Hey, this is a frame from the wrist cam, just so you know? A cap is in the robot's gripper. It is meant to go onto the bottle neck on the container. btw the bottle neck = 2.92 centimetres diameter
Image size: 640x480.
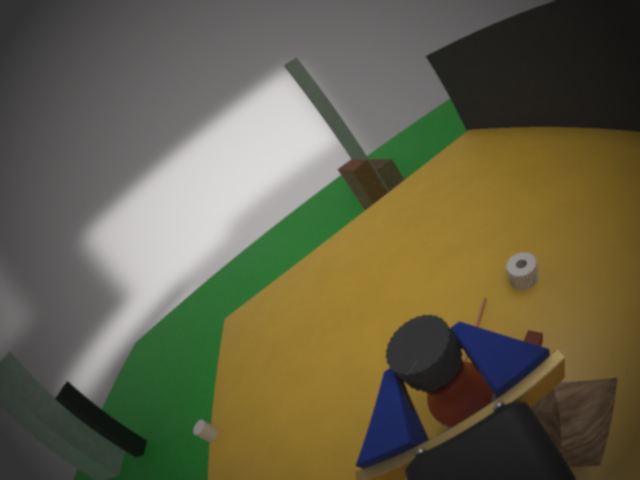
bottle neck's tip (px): (440, 372)
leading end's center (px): (432, 362)
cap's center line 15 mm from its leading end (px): (421, 349)
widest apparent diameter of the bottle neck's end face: 48 px
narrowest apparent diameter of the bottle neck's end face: 37 px
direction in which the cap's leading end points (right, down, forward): [0.62, 0.73, 0.29]
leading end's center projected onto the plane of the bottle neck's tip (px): (440, 371)
